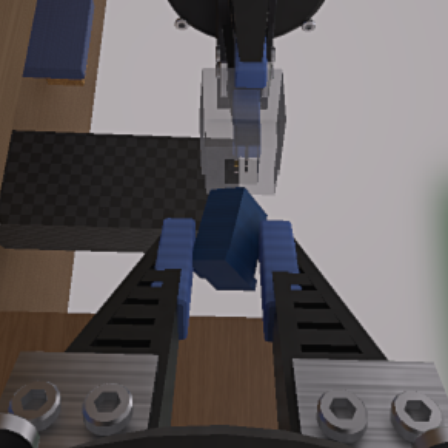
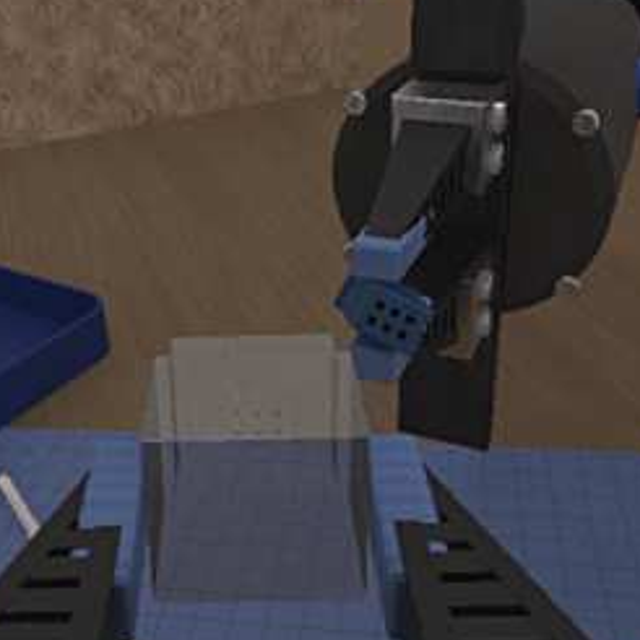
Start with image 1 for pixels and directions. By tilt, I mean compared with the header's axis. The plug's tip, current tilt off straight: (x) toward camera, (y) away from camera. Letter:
x

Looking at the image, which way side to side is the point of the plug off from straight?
Right

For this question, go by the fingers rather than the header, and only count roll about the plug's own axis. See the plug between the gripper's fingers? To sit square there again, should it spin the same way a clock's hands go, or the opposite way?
It should spin the same way as a clock's hands, by 29°.

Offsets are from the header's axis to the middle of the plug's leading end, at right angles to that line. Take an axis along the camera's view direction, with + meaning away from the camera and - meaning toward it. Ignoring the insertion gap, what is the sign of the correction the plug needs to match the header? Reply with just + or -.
+

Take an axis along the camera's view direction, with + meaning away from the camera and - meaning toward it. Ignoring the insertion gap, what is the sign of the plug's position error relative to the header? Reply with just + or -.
-

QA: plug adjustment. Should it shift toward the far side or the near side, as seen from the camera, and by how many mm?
Far side, 20.7 mm

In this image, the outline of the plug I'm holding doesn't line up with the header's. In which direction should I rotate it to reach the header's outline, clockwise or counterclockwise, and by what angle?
Clockwise, 29°.

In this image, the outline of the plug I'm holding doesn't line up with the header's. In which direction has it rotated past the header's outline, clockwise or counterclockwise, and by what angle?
Counterclockwise, 29°.
